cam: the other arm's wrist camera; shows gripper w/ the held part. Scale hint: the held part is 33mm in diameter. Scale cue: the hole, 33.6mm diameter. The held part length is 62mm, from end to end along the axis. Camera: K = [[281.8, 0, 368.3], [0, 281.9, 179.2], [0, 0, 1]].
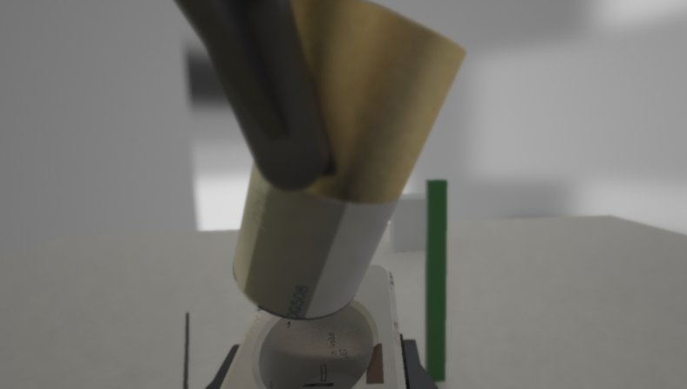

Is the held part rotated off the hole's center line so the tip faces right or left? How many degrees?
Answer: left, 19.9°
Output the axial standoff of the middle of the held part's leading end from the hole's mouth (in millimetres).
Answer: 26.3 mm
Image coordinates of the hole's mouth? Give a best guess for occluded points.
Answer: (317, 339)
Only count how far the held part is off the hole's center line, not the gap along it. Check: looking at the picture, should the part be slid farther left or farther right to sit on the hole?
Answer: Farther right
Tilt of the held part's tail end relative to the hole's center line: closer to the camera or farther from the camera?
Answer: closer
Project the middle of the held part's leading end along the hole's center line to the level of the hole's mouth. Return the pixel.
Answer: (311, 336)
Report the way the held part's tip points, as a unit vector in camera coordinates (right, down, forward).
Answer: [-0.34, 0.85, 0.40]
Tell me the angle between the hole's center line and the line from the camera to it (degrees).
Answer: 39.5°
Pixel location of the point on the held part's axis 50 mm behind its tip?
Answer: (361, 79)
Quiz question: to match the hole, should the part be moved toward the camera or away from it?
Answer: Toward it
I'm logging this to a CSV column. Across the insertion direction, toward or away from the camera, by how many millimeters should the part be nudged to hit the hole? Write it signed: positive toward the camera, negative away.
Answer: 1.8
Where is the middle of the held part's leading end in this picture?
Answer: (300, 265)
